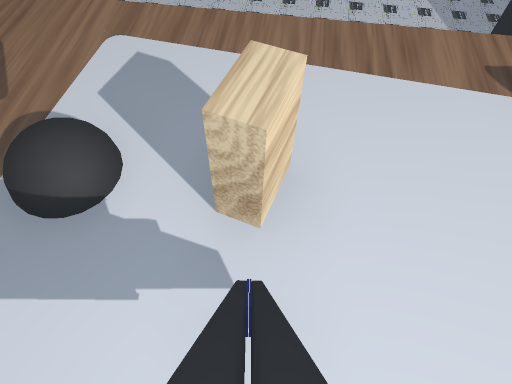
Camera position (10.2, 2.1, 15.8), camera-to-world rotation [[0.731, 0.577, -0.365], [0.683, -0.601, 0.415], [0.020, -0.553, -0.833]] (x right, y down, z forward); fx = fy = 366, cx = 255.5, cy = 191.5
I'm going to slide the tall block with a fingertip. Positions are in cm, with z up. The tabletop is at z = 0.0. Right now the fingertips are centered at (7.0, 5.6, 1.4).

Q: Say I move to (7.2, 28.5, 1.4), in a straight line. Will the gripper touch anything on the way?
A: No.
